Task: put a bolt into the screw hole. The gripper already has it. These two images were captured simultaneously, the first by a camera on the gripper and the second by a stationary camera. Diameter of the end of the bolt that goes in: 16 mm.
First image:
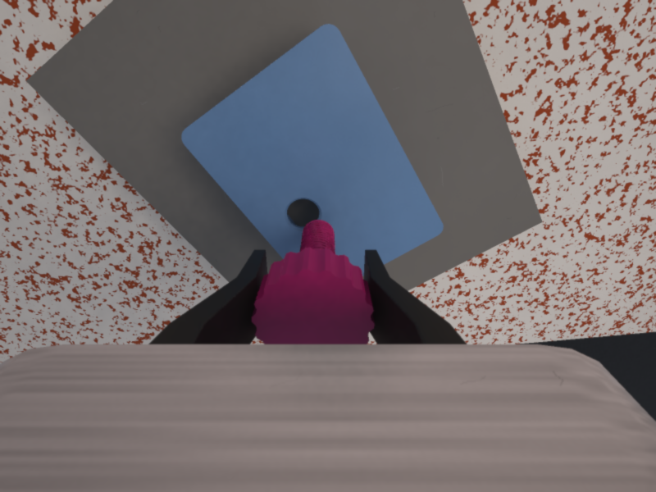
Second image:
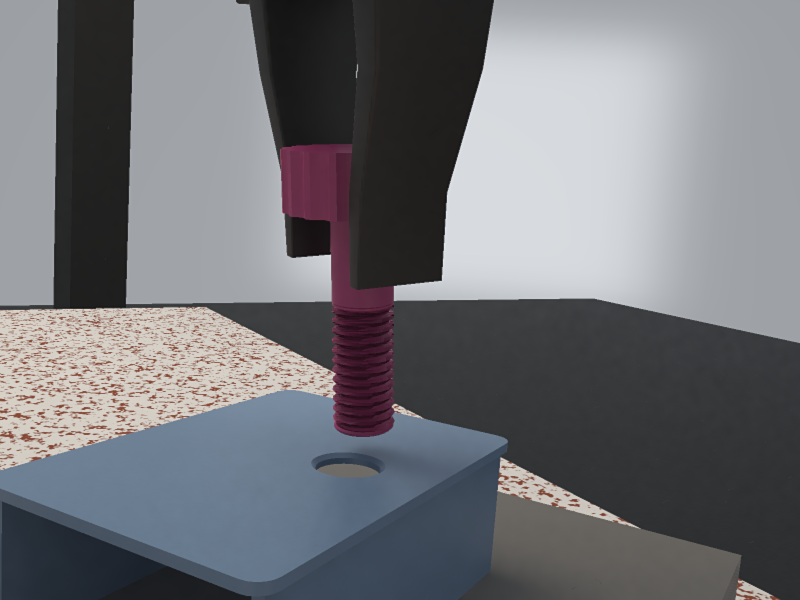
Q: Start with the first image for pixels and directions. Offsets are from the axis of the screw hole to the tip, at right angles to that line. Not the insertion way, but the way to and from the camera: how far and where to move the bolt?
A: 7.1 mm closer to the camera
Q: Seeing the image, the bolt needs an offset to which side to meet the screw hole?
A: The left
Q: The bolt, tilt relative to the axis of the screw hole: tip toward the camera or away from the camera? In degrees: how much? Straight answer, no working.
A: Away, 6°
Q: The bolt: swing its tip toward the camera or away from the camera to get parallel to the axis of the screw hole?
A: Toward
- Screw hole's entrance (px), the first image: [303, 214]
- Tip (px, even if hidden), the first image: [318, 234]
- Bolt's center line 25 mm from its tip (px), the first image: [317, 257]
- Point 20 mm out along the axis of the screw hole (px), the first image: [303, 234]
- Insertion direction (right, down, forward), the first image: [-0.06, -0.52, 0.85]
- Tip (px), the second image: [363, 426]
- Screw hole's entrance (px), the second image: [348, 464]
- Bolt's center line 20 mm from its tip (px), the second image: [363, 351]
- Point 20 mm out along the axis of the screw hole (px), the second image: [353, 385]
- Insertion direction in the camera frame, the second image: [-0.07, 0.99, 0.14]
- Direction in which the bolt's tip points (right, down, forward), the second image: [0.00, 0.97, 0.24]
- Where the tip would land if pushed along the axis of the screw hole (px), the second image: [362, 452]
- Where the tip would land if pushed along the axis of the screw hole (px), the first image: [318, 227]
